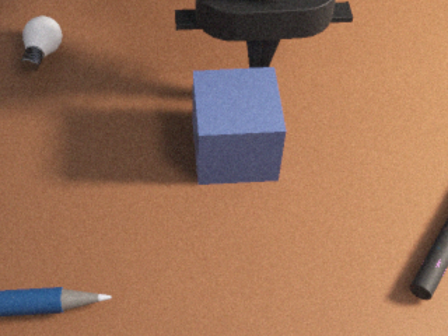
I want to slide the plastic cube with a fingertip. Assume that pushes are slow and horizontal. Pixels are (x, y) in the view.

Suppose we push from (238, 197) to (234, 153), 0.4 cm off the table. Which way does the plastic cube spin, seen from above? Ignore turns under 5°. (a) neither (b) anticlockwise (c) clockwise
a
